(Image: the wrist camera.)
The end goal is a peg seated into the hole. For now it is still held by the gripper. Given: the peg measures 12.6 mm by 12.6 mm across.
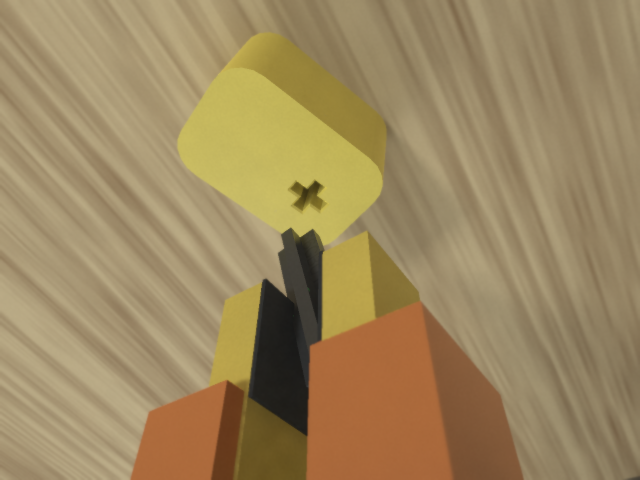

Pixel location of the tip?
(298, 243)
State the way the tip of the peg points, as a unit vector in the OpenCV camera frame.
[-0.19, -0.54, 0.82]
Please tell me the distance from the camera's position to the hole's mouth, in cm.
17.3 cm
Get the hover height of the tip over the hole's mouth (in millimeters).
29 mm
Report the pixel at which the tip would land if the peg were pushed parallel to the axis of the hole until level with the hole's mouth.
(313, 191)
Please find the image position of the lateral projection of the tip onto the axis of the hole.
(292, 250)
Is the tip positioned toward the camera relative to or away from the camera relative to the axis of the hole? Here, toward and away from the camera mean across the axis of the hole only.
toward
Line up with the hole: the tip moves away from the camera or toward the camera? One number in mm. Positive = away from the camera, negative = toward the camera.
3
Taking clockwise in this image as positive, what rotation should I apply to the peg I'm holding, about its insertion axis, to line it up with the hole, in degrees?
-19°
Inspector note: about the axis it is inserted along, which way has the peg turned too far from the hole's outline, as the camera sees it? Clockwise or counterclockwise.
clockwise
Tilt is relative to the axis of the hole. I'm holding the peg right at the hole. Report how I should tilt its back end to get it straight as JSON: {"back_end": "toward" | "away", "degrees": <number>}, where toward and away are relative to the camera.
{"back_end": "away", "degrees": 8}
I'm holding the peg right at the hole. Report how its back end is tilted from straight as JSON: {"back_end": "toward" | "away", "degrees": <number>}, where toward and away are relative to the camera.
{"back_end": "toward", "degrees": 8}
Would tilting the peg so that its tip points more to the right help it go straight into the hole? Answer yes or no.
yes
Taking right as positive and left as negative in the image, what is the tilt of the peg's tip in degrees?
-17°
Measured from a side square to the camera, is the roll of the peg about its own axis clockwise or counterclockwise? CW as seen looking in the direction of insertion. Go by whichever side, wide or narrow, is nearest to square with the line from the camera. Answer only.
counterclockwise
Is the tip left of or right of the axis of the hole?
right
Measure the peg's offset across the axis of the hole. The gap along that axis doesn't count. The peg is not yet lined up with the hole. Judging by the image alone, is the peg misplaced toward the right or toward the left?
Toward the right
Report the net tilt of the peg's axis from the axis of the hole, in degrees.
19°
